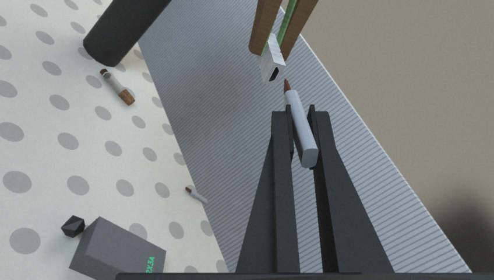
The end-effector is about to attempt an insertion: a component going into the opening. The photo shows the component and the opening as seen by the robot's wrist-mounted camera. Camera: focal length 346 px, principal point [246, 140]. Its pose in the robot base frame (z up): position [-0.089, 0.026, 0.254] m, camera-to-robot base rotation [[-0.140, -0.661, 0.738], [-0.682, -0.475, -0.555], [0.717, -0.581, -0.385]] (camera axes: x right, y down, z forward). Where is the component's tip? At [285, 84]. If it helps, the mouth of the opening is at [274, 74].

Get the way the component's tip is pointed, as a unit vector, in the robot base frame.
[1.00, 0.00, 0.05]

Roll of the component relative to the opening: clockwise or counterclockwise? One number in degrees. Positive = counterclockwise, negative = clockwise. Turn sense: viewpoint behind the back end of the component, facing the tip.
23

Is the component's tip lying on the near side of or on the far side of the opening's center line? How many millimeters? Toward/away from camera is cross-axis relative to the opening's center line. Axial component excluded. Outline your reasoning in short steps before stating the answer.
Tip at [285, 84], opening at [274, 74]
Gap along the axis ≈ 11.4 mm
Pushed straight in, it lands at [279, 66]
Its miss has a component of 6.4 px to the near side
Scale that way ≈ 2.32 px/mm
Offset = 6.4 / 2.32 = 2.8 mm
=> Near side, 2.8 mm

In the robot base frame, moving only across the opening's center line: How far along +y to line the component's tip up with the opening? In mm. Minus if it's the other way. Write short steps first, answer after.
Move right ≈ -2.6 mm, along [-0.04, -0.43, 0.90]
Move to the far side ≈ 2.8 mm, along [0.02, -0.90, -0.43]
y: -2.6 × -0.43 + 2.8 × -0.9 = -1.4 mm
=> -1.4

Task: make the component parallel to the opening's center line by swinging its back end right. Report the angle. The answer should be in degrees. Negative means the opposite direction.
0

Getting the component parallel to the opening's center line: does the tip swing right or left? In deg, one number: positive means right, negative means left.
0

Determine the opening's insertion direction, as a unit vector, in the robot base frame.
[1.00, 0.00, 0.05]

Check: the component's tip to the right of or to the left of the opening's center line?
Right
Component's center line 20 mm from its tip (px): [298, 123]
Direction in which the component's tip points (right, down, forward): [-0.11, -0.69, 0.72]
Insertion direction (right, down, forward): [-0.11, -0.69, 0.72]
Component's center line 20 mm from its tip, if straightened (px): [298, 123]
